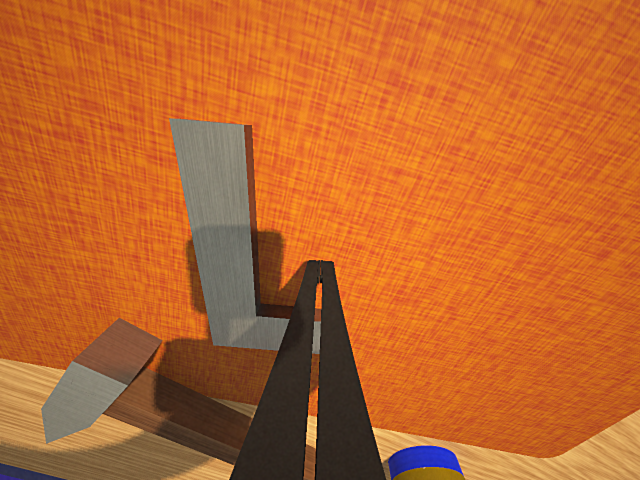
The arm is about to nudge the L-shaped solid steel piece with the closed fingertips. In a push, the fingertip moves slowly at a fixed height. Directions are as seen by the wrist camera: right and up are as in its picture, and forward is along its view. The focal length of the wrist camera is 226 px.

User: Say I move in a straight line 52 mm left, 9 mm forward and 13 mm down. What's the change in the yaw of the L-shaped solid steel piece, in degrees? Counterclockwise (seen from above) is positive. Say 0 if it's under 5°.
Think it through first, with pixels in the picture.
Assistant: The push goes from (320, 263) to (227, 285).
In the picture, it goes mostly left.
The center of mass is at (247, 278).
The push's line passes through the center of mass.
Pushing left, through the center of mass, slides it with almost no turn.
Answer: 0

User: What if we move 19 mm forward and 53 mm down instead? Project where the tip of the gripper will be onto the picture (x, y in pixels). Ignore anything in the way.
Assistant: (320, 347)
